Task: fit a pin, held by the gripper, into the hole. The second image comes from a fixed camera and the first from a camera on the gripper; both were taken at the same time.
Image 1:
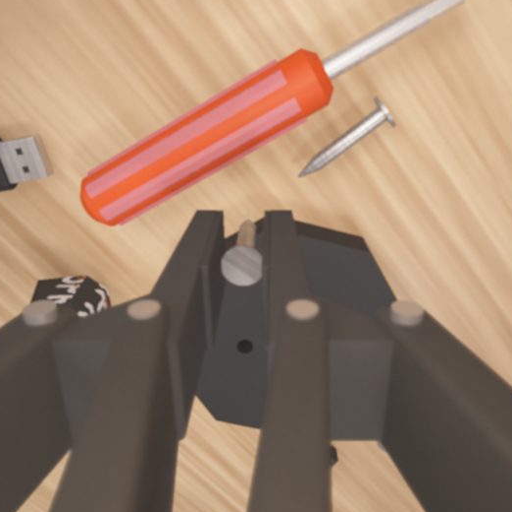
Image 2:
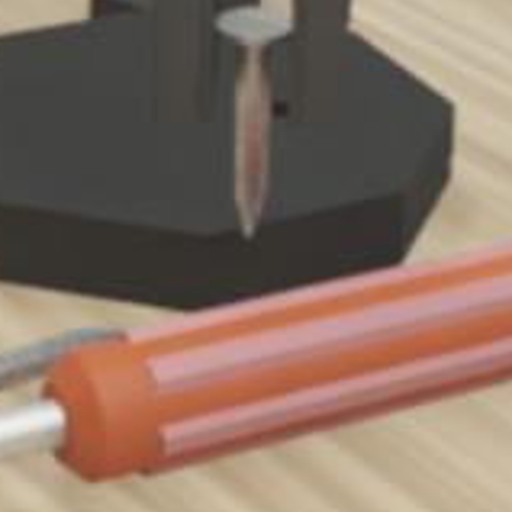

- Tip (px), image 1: (248, 219)
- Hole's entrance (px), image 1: (244, 346)
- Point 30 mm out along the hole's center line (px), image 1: (239, 410)
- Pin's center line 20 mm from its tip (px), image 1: (245, 247)
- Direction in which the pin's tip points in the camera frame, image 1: [0.00, -0.41, 0.91]
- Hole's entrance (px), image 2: (279, 109)
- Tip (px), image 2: (248, 235)
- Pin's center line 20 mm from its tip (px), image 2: (252, 99)
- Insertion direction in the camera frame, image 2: [-0.07, 0.93, 0.35]
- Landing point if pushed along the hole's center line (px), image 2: (247, 247)
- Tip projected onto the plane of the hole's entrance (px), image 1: (249, 217)
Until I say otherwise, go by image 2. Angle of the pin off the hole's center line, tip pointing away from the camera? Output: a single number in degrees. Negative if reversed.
0
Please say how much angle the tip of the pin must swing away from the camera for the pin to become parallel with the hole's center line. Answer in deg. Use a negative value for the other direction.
0
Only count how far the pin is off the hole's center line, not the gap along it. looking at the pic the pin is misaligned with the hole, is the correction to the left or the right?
to the right
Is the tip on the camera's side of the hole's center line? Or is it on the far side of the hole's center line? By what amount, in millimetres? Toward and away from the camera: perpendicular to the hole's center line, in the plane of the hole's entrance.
44.3 mm to the camera's side
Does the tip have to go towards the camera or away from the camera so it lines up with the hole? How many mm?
44.3 mm away
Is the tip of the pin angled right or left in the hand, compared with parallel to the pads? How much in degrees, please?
0 deg
